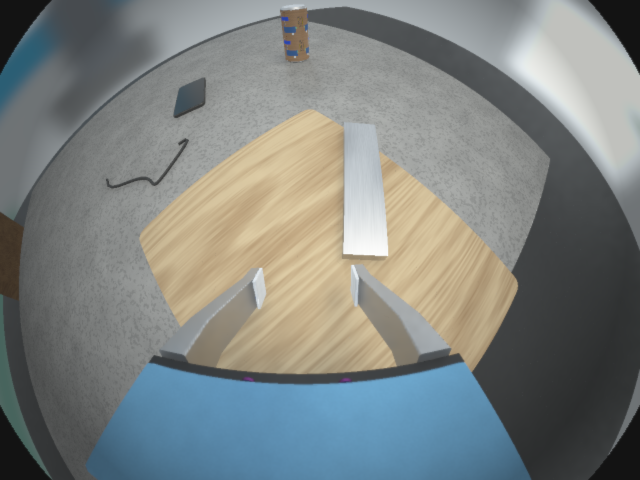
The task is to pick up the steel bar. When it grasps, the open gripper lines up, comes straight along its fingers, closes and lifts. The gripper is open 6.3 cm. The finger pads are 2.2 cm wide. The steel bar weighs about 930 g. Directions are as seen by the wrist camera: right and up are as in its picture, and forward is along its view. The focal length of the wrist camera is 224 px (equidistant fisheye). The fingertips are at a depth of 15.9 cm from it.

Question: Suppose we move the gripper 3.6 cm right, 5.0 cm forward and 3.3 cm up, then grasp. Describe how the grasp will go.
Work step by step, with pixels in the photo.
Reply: Open fingertips: (315, 237) and (381, 234)
Their height above the table: 1.3 cm
Way in: a finger hits the steel bar at (387, 249).
Answer: A finger hits the steel bar on the way in.
